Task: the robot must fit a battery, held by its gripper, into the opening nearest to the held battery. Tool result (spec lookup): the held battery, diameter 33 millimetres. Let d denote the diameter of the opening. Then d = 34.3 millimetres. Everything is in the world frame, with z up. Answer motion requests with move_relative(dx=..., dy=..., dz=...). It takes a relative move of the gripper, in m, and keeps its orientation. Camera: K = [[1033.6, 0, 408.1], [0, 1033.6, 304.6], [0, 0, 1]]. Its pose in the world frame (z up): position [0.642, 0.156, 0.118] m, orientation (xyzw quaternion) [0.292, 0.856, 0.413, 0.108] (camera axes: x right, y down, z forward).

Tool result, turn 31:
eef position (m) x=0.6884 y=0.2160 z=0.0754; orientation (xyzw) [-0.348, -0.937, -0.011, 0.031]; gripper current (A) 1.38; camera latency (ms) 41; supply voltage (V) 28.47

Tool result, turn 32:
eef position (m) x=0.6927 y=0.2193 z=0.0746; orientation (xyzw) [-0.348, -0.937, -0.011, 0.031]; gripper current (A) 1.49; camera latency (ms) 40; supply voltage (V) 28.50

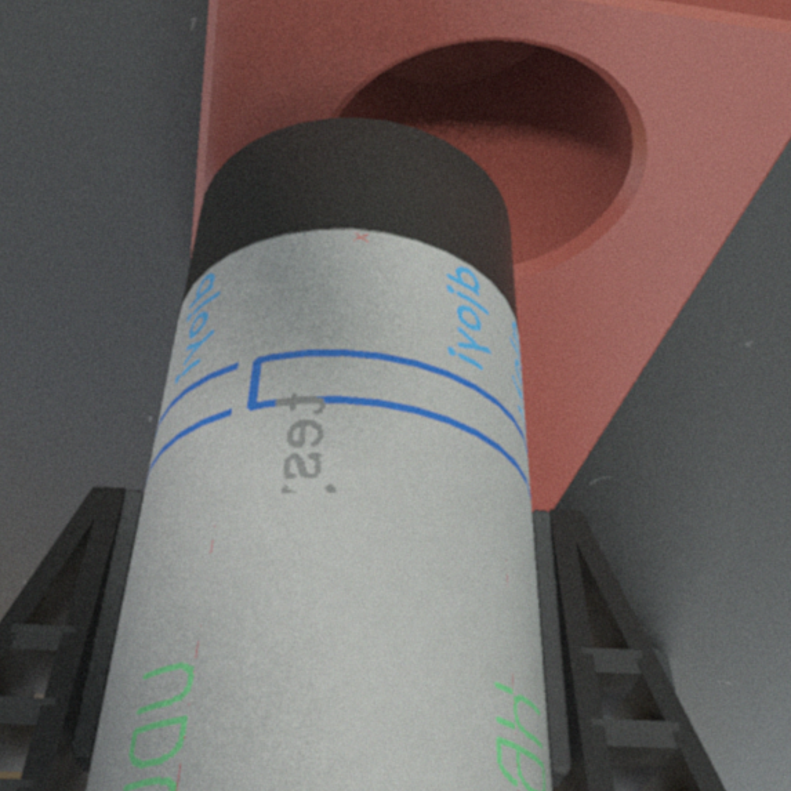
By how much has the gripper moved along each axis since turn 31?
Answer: x=0.0043 y=0.0033 z=-0.0008
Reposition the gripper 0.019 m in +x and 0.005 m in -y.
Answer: move_relative(dx=0.0190, dy=-0.0050, dz=0.0000)
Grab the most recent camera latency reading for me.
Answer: 40 ms
